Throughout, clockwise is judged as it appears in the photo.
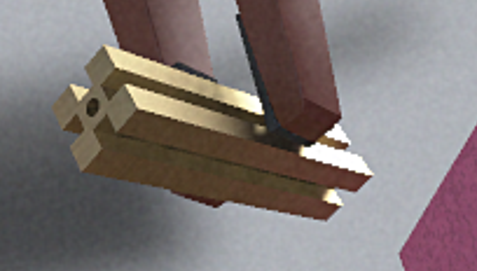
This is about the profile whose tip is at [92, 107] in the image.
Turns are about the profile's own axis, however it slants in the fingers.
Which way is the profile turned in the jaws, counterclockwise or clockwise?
counterclockwise
